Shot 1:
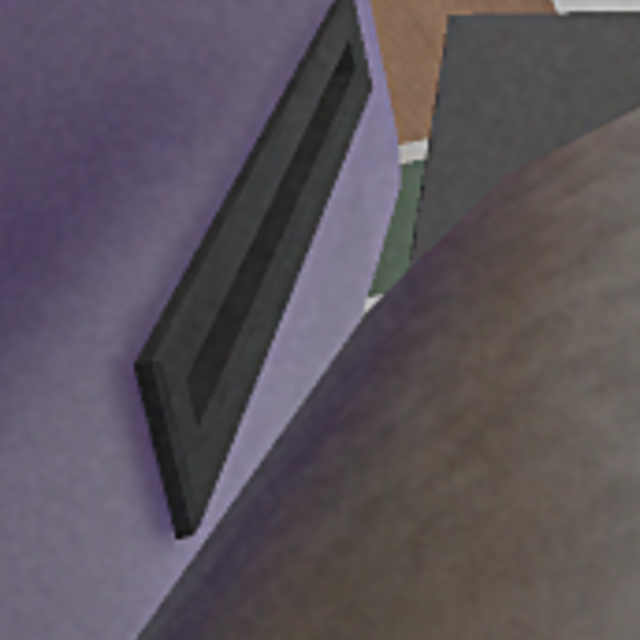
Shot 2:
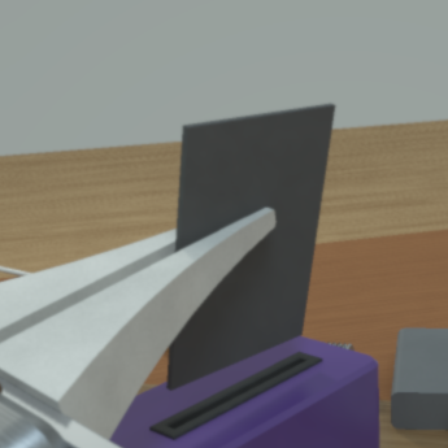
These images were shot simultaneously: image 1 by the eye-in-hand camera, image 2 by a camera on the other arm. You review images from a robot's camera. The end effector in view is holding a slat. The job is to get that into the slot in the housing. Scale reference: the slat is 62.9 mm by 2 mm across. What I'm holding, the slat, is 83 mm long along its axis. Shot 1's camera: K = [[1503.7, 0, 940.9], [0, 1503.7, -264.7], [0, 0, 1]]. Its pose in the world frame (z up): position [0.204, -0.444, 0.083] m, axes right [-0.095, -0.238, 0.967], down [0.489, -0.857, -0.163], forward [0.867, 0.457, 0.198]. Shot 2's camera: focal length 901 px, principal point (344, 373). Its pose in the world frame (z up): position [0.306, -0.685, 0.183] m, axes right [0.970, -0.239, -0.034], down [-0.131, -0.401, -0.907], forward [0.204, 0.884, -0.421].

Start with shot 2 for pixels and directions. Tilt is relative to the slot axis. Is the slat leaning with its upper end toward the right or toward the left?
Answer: Its upper end is leaning toward the right.
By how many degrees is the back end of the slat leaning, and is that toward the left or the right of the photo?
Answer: 9.7°, toward the right.
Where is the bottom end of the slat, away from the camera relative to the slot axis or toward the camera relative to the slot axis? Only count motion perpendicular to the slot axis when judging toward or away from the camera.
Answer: Away
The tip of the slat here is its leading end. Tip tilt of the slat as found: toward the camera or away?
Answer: As found, the tip is tilted 6.7° away from the camera.
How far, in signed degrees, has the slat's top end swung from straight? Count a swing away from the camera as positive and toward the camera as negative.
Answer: -6.7°
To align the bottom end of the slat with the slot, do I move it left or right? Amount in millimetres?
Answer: 0 mm
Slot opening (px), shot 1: (297, 185)
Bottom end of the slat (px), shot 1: (429, 143)
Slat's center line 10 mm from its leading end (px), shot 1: (552, 138)
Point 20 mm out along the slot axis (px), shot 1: (545, 133)
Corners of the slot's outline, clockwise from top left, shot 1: (354, 34), (361, 68), (203, 436), (190, 383)
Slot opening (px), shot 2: (242, 389)
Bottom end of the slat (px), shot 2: (239, 360)
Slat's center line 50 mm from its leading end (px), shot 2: (254, 220)
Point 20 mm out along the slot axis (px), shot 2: (237, 335)
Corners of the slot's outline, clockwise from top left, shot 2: (166, 424), (300, 356), (307, 358), (174, 428)
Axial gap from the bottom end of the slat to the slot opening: 11 mm
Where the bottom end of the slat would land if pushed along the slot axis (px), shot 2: (241, 388)
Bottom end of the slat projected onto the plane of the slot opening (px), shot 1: (297, 170)
